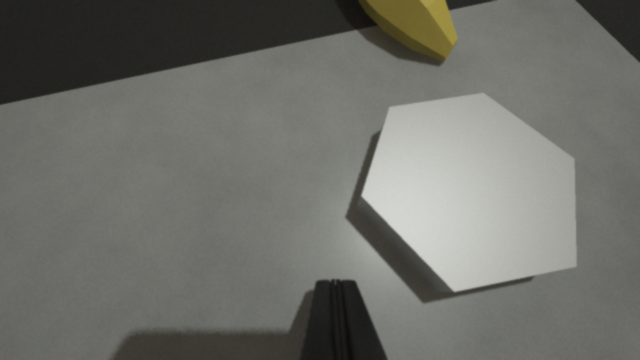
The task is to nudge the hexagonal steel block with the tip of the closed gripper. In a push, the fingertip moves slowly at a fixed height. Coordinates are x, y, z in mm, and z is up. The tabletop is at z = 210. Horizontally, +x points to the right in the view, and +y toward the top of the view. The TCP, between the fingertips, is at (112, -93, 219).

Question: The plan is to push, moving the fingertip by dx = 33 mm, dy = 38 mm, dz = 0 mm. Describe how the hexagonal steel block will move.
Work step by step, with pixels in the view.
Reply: The push goes from (335, 285) to (427, 170).
In the view, it goes mostly up.
The center of mass is at (460, 185). Projected to the push's height, it's at (463, 182).
The push's line passes left of the center of mass.
Pushing up, left of the center of mass, turns it clockwise.
Answer: It slides, and turns clockwise by about 15° (seen from above).

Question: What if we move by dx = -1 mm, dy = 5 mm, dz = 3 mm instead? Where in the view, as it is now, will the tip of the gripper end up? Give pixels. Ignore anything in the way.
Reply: (332, 266)

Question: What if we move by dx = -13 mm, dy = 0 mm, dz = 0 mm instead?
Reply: (290, 285)
